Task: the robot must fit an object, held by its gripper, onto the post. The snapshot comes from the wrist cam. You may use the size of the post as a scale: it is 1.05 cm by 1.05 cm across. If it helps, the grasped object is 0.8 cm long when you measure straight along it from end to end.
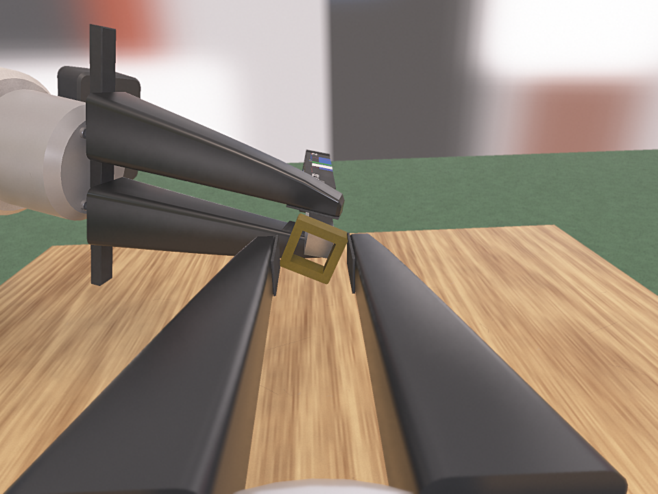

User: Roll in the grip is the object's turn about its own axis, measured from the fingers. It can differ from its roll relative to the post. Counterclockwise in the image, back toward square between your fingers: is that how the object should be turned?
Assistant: Yes

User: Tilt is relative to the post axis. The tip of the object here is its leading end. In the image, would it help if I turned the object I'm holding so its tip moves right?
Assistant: No

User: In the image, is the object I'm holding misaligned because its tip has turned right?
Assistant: Yes

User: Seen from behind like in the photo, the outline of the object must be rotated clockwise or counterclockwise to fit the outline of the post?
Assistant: counterclockwise

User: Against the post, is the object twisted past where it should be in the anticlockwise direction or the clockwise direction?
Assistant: clockwise

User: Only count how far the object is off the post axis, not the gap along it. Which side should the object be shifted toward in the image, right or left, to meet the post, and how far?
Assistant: Right, 1.9 mm

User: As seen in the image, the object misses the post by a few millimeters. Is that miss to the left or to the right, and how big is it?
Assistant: To the left, 1.9 mm
